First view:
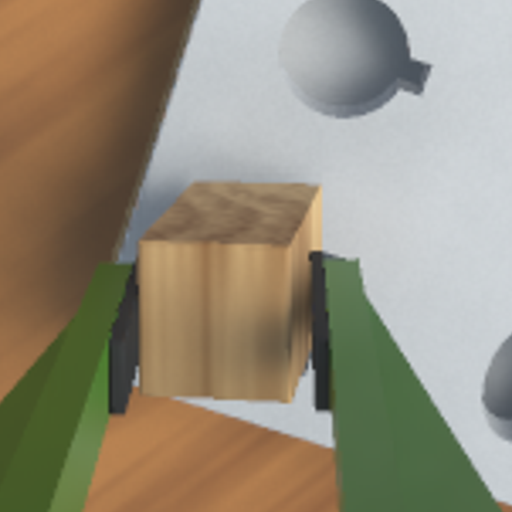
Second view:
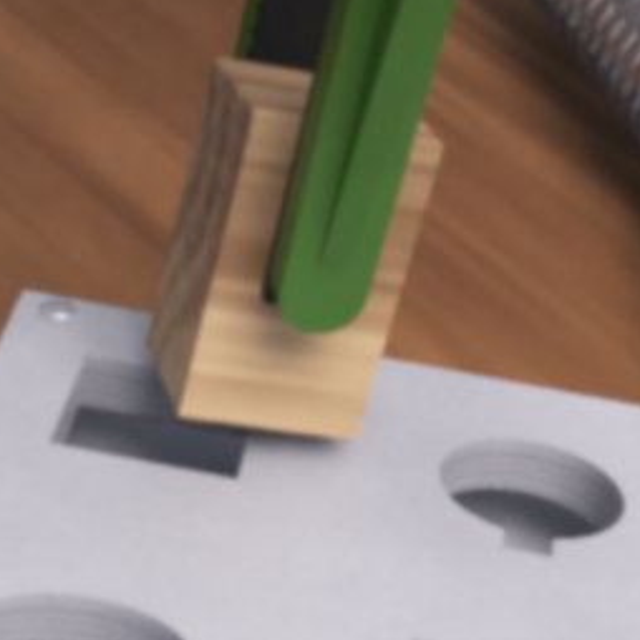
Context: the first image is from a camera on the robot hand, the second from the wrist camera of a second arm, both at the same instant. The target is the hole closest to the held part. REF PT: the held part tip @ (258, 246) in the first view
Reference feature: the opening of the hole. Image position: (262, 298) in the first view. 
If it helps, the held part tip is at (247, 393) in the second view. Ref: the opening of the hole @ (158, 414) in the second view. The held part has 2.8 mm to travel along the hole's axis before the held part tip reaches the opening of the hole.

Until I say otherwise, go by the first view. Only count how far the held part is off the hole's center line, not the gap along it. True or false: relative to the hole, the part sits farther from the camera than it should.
False
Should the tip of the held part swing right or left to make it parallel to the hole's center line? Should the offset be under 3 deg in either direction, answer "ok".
left
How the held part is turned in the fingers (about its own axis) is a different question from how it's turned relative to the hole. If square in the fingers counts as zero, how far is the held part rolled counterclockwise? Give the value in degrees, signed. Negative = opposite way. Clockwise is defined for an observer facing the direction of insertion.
0
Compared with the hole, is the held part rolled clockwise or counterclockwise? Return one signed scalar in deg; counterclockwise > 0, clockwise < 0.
19
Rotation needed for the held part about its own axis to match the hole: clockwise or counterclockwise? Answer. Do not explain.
clockwise
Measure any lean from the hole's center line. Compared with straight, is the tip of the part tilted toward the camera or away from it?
The tip is tilted 6° away from the camera.
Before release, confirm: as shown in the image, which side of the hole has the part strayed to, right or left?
Left
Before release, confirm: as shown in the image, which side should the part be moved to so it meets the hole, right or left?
Right
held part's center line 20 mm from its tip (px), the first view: (233, 289)
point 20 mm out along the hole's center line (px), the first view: (255, 362)
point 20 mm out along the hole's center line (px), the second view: (183, 248)
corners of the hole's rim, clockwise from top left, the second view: (85, 354), (262, 388), (237, 479), (48, 442)
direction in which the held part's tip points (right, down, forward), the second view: [-0.20, 0.84, 0.50]
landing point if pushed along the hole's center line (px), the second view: (243, 415)
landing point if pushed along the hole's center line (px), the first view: (259, 239)
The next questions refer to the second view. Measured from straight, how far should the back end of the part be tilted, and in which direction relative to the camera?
8°, toward the camera
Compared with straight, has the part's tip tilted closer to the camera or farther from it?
Closer to the camera.
